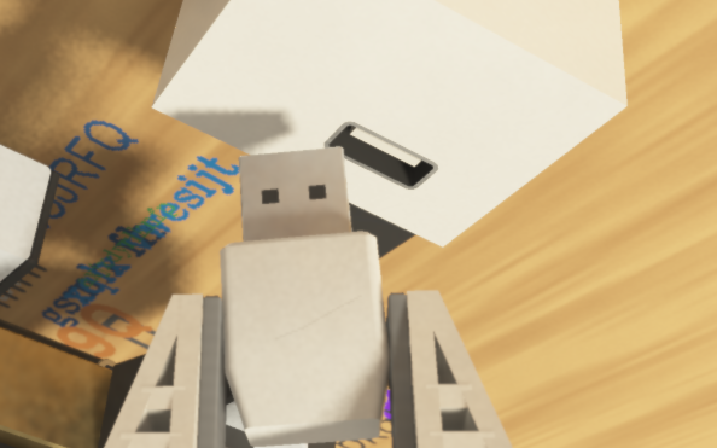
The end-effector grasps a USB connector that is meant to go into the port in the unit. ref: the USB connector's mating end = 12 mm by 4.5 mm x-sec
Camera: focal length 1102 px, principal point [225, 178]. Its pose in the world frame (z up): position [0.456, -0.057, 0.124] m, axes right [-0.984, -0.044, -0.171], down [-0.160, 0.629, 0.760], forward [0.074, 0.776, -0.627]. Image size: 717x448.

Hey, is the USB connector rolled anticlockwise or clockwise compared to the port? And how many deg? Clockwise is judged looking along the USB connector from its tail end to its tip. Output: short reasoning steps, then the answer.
Across its tip, its midline runs from [240, 164] to [343, 154]
Matched to the port, that would run from [245, 149] to [335, 169]
So it's rolled about 33° anticlockwise
Answer: Anticlockwise, 33 degrees
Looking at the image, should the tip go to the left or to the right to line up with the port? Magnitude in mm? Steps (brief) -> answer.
Tip at [291, 159], port at [381, 156]
Gap along the axis ≈ 8.2 mm
Pushed straight in, it lands at [300, 108]
Its miss has a component of 86.4 px to the left
Scale that way ≈ 8.2 px/mm
Offset = 86.4 / 8.2 = 10.5 mm
Answer: Right, 10.5 mm
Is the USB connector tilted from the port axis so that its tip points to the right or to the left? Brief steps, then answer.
Tip at [291, 159]
30 mm back along its center line: [311, 413]
If it were straight, that would be at [251, 386]
The difference has a component of 62.7 px to the right
At about 9.93 px/mm, that's 62.7 / 9.93 = 6.3 mm
Its tail end leans asin(6.3 / 30) = 12° that way, so its tip points to the left
Answer: Left
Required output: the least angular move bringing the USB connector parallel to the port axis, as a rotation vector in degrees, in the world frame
[11, 13, 0]
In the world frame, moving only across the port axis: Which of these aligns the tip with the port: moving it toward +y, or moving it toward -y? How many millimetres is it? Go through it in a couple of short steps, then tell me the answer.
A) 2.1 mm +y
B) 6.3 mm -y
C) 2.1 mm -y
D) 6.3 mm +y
Move to the right ≈ 10.5 mm, along [-1.00, -0.03, 0.00]
Move away from the viewer ≈ 6.6 mm, along [-0.03, 1.00, 0.00]
y: 10.5 × -0.03 + 6.6 × 1.0 = 6.3 mm
Answer: D
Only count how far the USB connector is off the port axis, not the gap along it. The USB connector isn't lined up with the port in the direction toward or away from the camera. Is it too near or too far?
Too near
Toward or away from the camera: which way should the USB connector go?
Away from the camera
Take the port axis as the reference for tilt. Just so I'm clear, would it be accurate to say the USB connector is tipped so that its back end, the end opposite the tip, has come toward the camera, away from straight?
No
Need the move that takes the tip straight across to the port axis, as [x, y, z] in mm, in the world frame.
[-10.7, 6.3, 0.0]
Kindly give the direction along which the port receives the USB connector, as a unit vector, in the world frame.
[0.00, 0.00, -1.00]
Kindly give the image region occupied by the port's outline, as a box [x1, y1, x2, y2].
[326, 123, 435, 187]
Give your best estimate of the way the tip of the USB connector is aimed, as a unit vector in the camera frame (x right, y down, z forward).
[-0.04, -0.88, 0.48]
